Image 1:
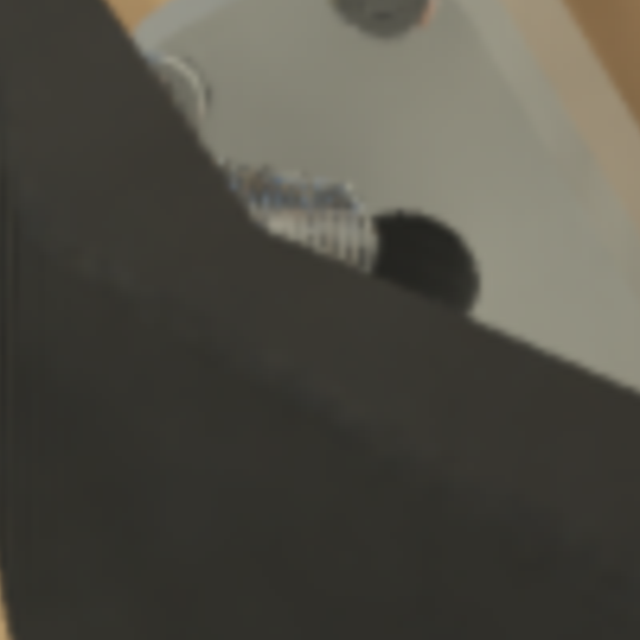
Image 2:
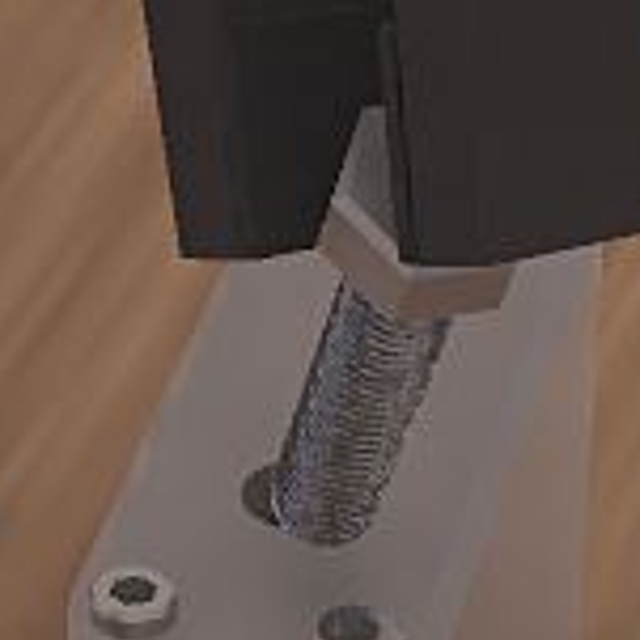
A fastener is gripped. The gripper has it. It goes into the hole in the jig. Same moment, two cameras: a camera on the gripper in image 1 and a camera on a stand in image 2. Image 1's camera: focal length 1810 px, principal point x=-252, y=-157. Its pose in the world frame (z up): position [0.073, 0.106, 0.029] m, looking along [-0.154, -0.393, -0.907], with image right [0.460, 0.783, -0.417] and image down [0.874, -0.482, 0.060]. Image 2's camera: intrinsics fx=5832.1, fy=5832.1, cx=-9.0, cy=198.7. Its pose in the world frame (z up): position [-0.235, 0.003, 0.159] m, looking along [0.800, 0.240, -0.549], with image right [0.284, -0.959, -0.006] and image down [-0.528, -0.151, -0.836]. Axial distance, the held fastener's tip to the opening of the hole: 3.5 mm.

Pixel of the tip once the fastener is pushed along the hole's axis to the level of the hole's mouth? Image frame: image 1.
x=329, y=227
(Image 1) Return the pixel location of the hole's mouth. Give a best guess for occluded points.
x=407, y=276
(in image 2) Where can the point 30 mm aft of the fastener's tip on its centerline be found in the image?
x=390, y=318
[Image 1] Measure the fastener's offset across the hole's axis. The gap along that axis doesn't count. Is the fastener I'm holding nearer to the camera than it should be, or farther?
It's nearer than it should be.
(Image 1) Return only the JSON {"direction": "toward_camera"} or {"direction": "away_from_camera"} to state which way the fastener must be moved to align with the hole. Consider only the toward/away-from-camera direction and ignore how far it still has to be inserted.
{"direction": "away_from_camera"}
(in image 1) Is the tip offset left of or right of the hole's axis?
Left
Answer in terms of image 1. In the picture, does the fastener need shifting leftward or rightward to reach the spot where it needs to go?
It needs shifting rightward.
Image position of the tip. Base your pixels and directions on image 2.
x=322, y=499
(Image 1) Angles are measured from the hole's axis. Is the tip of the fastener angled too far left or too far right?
Too far right
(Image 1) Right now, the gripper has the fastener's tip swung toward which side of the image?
Right
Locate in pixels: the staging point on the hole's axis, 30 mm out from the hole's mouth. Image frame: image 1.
x=353, y=446
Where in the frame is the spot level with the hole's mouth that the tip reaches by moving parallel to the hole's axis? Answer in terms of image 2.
x=321, y=538
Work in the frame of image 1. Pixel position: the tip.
x=322, y=241
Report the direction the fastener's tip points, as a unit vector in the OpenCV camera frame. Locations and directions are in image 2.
[-0.10, 0.45, 0.89]
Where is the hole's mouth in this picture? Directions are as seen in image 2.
x=299, y=495
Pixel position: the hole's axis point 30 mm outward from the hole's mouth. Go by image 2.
x=308, y=148
